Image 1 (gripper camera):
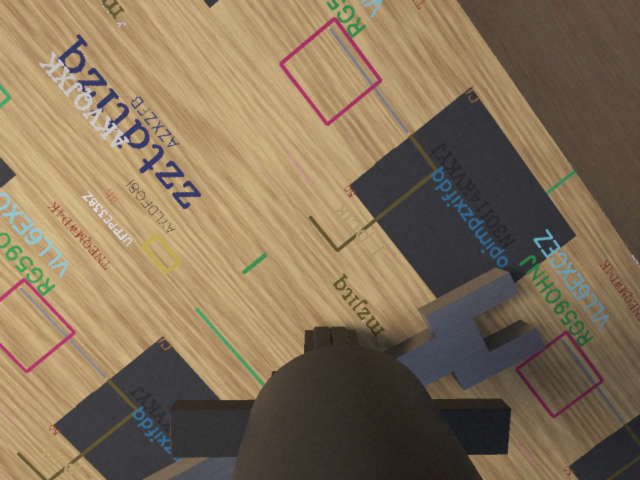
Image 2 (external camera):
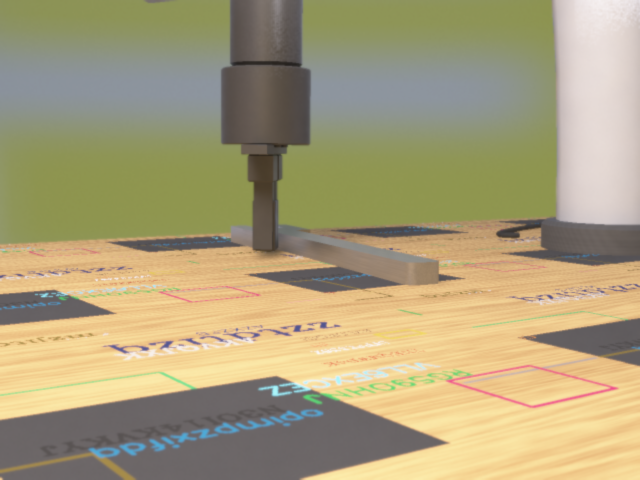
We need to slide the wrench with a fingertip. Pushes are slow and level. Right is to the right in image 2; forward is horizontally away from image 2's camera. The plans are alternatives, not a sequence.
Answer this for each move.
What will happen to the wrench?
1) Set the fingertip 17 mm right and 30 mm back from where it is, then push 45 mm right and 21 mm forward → It slides, and turns counterclockwise by about 20° (seen from above).
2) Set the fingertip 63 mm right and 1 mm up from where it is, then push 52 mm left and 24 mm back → It slides, and turns clockwise by about 25° (seen from above).
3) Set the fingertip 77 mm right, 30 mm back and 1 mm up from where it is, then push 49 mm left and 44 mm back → It slides, and turns clockwise by about 25° (seen from above).
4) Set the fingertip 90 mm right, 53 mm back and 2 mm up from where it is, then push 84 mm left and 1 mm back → It slides, and turns clockwise by about 30° (seen from above).
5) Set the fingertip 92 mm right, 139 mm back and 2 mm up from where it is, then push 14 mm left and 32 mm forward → It slides along with almost no turn.
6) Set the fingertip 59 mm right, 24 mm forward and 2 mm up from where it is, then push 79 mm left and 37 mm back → It slides, and turns counterclockwise by about 30° (seen from above).
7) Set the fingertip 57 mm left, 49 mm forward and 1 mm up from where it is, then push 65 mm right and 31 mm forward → It slides, and turns clockwise by about 15° (seen from above).
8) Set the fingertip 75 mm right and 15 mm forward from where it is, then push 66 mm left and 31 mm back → It slides, and turns clockwise by about 25° (seen from above).
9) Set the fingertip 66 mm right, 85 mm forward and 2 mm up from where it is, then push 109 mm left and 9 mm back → It slides, and turns counterclockwise by about 25° (seen from above).
